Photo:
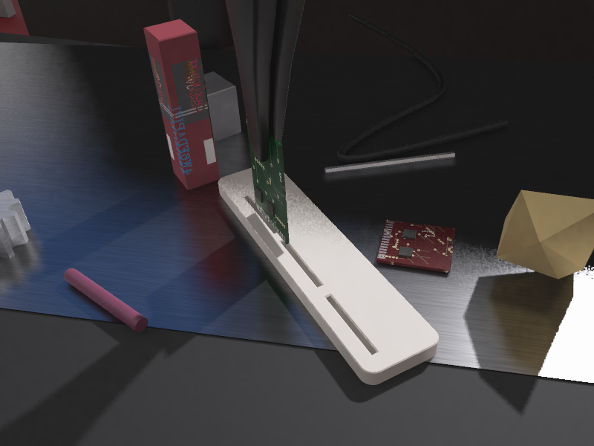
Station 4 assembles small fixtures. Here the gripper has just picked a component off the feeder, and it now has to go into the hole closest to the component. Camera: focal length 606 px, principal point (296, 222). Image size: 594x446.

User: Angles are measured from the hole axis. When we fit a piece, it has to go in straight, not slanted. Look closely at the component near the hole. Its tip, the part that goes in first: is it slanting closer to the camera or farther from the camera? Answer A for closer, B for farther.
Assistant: A

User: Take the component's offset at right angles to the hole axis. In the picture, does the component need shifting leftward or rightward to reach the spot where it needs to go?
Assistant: It needs shifting leftward.

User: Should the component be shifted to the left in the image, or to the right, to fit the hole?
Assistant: It should be shifted to the left.

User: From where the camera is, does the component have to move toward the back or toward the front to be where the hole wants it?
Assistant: back

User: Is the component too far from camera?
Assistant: No

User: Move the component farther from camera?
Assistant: Yes
